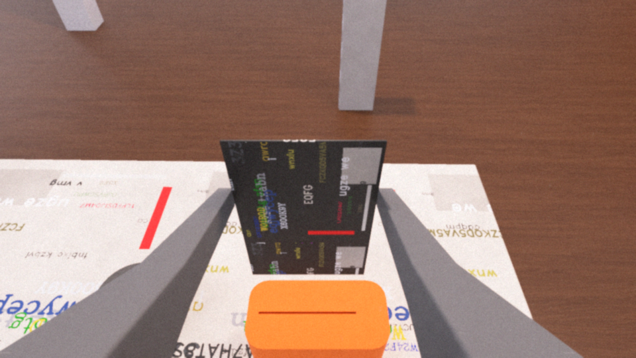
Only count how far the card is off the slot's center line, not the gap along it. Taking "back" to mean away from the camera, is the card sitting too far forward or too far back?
too far back
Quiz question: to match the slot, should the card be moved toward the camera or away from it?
Toward it
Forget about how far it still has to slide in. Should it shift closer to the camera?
Yes
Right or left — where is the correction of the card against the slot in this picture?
Left
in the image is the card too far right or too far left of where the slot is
too far right
